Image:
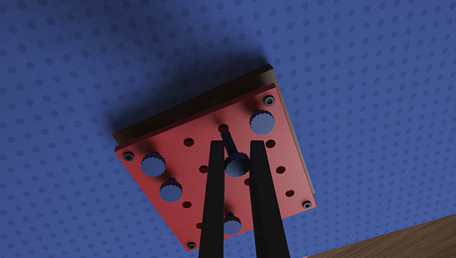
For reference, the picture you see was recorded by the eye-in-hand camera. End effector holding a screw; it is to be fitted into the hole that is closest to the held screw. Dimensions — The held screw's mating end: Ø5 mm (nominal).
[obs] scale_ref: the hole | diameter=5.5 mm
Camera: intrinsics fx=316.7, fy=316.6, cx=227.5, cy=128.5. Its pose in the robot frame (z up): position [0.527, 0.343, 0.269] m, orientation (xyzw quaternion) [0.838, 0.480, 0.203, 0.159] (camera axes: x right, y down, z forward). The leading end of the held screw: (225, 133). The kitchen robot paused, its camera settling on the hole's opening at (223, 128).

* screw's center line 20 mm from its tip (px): (235, 161)
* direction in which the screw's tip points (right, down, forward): [-0.25, -0.61, 0.75]
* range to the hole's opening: 16.1 cm
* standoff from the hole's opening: 4.4 mm
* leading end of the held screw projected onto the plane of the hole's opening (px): (224, 129)

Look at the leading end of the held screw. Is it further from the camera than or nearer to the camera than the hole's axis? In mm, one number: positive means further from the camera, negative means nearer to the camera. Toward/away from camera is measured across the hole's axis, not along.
0.4

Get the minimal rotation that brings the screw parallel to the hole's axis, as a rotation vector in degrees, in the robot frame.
[4, -12, -1]

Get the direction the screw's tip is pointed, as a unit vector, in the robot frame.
[-0.20, 0.03, -0.98]

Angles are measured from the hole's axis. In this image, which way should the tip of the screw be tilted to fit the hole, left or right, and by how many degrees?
Right, 8 degrees

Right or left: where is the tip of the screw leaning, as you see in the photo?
left

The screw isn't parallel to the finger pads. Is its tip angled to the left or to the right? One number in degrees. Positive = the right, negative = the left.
-15

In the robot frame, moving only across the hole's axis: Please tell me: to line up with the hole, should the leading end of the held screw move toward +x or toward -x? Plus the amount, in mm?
-x, 0.5 mm

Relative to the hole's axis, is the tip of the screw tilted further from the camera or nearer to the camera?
nearer

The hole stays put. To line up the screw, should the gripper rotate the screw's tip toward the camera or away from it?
Rotate the tip 10° away from the camera.
